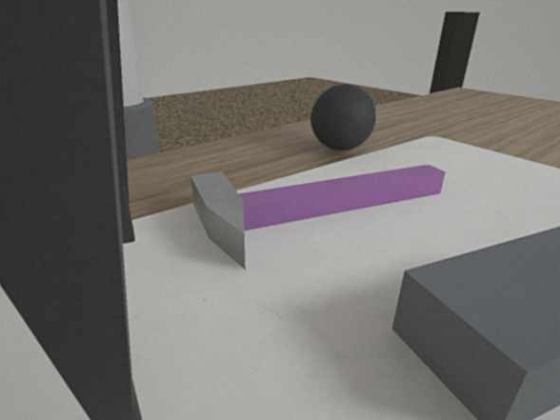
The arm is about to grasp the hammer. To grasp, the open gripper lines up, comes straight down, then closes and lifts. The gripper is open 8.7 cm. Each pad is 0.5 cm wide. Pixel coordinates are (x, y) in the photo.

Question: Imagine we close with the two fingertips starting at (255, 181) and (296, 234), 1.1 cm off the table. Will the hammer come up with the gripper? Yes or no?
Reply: Yes
